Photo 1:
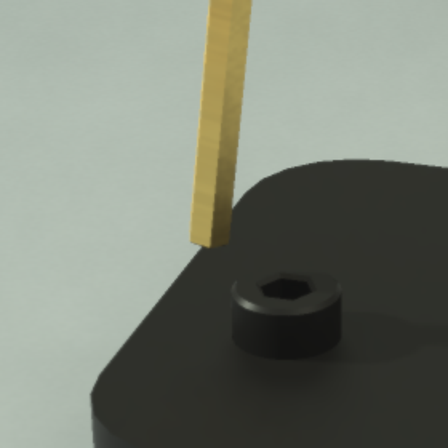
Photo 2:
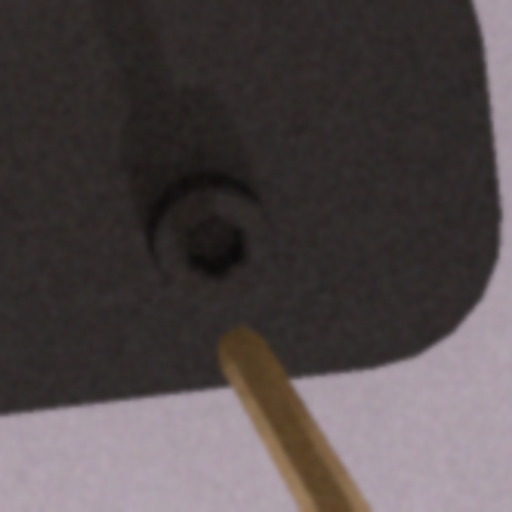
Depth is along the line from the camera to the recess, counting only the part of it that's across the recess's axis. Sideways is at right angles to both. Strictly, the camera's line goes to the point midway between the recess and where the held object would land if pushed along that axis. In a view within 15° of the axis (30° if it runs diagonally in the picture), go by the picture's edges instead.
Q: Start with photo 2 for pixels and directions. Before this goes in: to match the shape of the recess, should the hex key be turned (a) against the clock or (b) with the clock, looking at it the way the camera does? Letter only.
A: a
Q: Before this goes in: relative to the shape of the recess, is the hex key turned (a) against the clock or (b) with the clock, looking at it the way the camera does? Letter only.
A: b
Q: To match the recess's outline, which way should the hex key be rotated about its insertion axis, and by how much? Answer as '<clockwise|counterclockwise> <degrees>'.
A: counterclockwise 8.2
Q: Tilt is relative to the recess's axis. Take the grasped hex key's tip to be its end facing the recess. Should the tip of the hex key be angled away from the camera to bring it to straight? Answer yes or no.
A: no
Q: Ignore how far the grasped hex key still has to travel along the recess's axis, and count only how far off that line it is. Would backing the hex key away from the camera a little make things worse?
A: Yes
